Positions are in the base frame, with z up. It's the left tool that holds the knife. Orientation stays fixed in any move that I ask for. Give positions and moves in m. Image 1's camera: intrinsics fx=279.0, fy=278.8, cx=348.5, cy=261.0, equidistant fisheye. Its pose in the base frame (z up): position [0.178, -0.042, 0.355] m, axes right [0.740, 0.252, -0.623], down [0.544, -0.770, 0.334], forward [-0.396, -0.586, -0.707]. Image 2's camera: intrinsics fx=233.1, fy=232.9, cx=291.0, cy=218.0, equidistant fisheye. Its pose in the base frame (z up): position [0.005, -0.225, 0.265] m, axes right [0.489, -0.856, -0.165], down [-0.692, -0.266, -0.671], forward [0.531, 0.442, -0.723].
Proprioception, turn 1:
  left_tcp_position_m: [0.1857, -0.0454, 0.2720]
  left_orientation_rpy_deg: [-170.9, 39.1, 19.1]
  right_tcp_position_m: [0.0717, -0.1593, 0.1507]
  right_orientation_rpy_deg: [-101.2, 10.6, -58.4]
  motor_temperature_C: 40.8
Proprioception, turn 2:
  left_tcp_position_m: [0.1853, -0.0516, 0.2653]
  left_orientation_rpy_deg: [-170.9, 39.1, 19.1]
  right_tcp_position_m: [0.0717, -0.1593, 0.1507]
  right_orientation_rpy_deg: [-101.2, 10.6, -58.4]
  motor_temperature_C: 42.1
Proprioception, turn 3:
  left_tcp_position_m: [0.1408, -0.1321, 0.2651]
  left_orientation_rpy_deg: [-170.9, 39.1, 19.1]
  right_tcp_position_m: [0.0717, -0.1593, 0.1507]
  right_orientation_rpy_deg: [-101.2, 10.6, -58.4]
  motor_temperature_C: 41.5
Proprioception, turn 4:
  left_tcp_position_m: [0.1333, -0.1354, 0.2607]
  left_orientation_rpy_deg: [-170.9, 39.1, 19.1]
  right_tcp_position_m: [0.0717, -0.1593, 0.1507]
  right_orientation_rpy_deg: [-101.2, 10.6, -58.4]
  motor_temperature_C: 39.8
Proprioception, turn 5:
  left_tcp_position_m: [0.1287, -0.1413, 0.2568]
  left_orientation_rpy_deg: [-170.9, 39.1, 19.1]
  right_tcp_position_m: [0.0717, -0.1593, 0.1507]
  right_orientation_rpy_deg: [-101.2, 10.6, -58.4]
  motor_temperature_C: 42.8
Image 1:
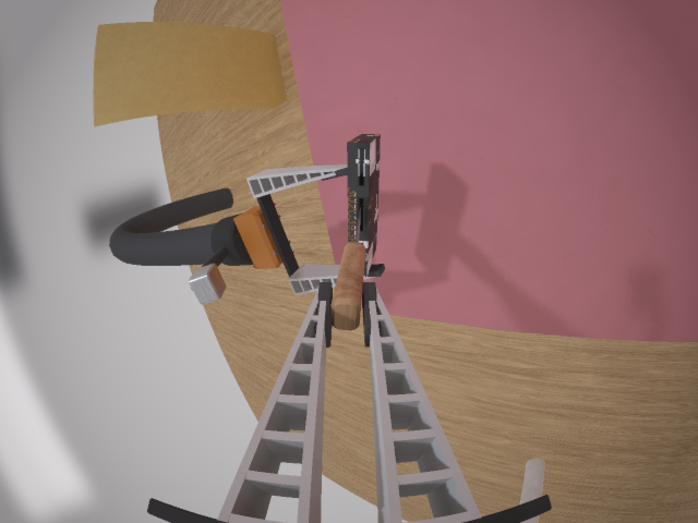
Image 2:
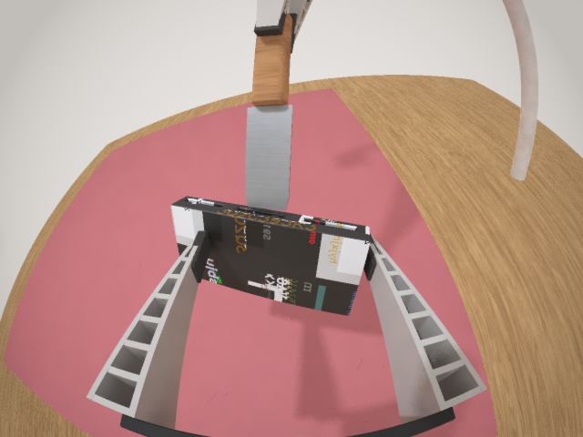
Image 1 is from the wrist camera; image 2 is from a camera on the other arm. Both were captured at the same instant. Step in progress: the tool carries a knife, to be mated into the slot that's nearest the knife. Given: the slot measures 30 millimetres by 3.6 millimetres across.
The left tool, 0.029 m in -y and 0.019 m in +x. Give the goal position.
[0.1477, -0.1703, 0.2568]

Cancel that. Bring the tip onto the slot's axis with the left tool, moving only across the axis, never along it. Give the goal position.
[0.1280, -0.1377, 0.2571]
